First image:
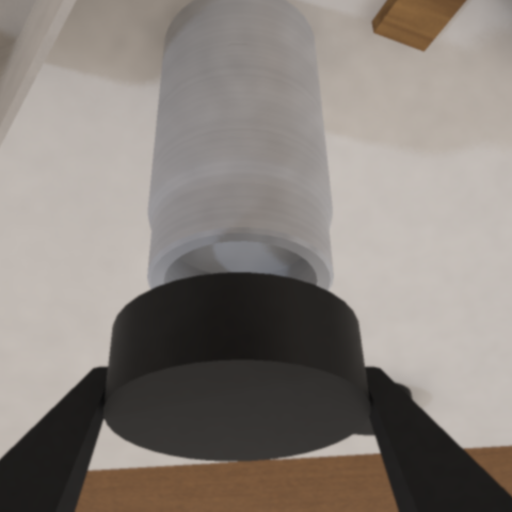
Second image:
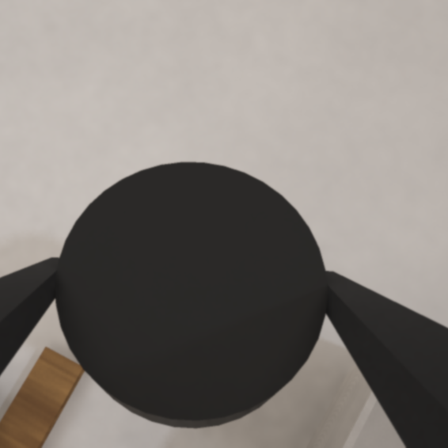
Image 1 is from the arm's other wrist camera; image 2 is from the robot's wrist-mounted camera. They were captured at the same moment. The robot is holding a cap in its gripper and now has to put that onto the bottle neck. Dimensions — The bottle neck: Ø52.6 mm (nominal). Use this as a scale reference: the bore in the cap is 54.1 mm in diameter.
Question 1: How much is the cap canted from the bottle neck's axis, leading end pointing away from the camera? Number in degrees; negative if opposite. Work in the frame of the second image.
1
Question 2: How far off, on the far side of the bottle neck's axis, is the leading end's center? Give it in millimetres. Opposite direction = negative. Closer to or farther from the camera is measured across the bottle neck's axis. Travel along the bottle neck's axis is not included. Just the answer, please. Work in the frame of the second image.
-18
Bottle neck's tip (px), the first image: x=240, y=284
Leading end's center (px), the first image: x=236, y=337
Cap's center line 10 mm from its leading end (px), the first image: x=236, y=377
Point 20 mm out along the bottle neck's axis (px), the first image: x=240, y=349
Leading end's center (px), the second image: x=188, y=303
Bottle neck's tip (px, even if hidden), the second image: x=186, y=271
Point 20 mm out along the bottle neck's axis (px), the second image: x=186, y=245
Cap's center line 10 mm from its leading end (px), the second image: x=189, y=290
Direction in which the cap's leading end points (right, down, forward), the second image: [0.05, 0.44, 0.90]
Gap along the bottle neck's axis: 26 mm
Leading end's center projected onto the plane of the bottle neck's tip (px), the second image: x=187, y=329
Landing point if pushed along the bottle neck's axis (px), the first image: x=236, y=248
